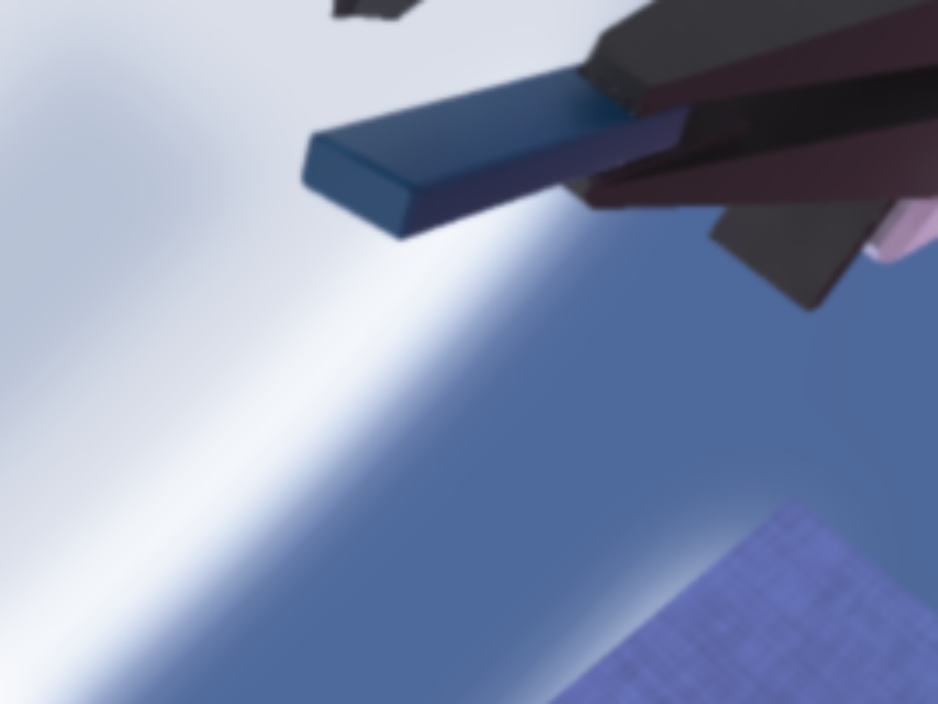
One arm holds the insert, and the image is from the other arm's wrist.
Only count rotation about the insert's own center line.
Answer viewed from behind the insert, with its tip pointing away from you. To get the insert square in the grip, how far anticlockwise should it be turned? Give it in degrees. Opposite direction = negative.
12
